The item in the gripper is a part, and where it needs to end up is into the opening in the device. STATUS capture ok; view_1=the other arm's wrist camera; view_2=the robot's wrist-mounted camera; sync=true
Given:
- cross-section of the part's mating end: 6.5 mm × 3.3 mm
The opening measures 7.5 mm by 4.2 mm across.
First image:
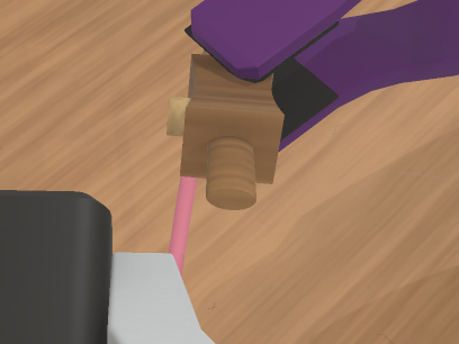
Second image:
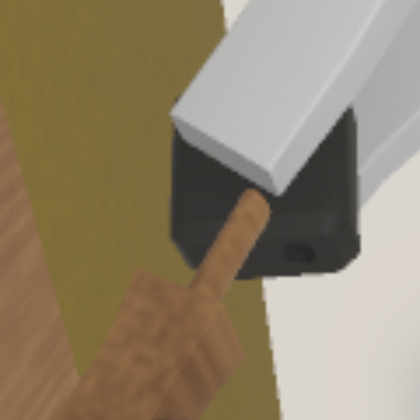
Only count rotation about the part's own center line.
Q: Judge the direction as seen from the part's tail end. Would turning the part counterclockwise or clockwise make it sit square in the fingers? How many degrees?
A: 15.0° clockwise

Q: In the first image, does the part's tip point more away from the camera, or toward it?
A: toward

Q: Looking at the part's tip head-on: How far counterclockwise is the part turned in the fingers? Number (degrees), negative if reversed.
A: -15.0

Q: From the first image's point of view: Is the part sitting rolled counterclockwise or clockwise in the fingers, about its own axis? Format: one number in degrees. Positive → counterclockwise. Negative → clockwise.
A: -15.0

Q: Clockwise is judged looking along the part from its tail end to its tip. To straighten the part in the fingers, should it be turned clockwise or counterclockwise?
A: clockwise
